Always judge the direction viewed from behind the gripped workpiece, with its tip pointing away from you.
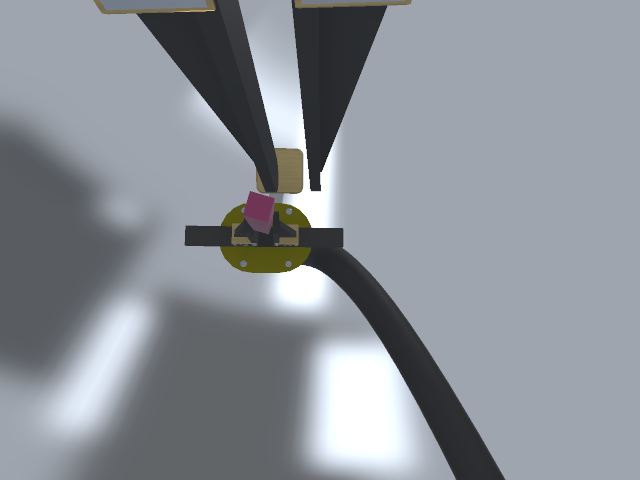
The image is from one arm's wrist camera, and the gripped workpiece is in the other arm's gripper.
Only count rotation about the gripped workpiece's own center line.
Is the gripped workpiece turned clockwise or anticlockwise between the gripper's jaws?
Anticlockwise
